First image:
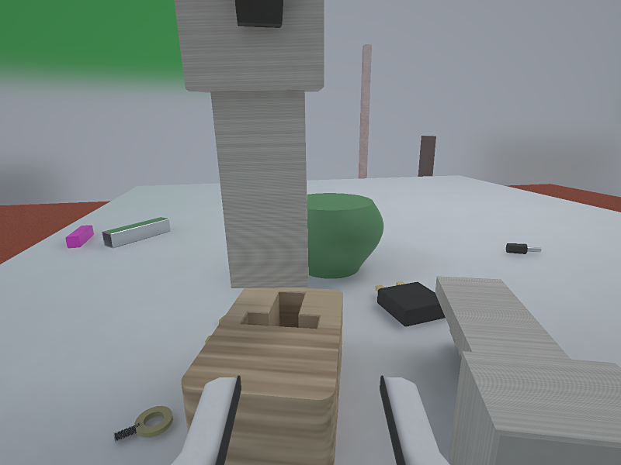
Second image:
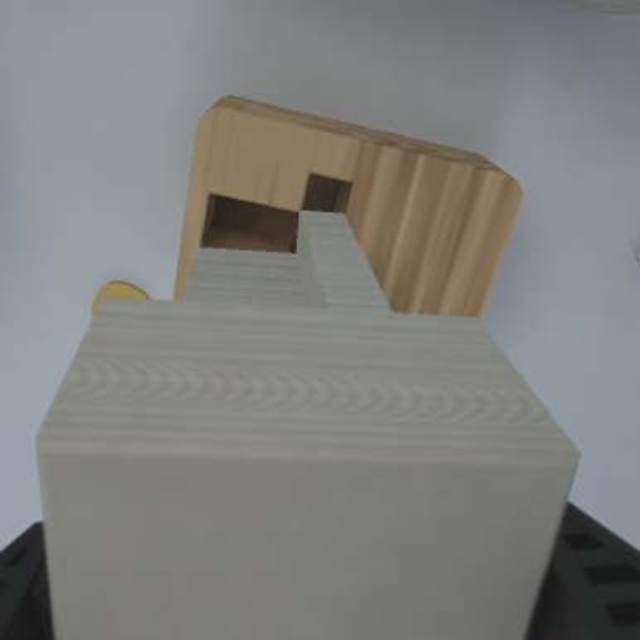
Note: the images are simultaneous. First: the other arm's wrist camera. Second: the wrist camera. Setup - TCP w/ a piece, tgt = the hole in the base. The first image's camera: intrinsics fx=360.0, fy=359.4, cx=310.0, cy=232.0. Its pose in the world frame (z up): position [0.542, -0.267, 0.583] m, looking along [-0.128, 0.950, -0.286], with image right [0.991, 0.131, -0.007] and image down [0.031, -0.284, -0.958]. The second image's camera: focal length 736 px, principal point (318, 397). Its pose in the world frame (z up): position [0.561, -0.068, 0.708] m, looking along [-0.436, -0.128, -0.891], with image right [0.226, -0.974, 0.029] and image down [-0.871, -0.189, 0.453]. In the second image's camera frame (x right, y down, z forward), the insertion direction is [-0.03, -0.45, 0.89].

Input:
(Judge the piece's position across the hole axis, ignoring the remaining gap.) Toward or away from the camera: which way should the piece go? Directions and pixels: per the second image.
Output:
Toward the camera
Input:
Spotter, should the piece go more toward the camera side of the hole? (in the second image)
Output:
Yes
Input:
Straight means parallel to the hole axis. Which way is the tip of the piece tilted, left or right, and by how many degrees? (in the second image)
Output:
Left, 4 degrees
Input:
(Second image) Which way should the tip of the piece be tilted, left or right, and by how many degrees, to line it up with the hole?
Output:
Right, 4 degrees
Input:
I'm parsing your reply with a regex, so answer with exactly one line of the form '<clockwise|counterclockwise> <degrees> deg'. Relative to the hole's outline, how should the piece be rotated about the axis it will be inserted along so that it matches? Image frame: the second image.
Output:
clockwise 7 deg
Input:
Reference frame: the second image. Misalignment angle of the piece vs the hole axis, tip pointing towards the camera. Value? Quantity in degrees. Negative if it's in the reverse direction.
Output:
0
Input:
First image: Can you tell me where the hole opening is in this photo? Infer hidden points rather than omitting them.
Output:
(285, 307)
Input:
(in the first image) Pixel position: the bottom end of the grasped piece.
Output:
(273, 270)
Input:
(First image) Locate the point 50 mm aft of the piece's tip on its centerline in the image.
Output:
(268, 187)
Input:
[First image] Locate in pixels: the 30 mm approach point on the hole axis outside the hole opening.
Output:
(284, 260)
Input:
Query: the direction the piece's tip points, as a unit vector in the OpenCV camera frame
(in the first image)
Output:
[0.02, 0.94, 0.35]
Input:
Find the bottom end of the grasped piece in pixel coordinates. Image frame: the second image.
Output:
(265, 279)
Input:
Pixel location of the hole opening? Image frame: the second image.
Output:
(271, 235)
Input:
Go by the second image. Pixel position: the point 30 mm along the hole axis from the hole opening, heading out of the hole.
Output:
(268, 263)
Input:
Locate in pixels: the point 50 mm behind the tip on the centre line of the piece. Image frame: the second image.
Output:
(271, 349)
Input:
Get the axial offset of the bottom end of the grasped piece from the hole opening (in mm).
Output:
23.8 mm
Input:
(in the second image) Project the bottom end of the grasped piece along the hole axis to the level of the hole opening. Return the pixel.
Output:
(268, 256)
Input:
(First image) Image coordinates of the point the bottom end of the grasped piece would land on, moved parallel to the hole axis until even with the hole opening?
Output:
(274, 306)
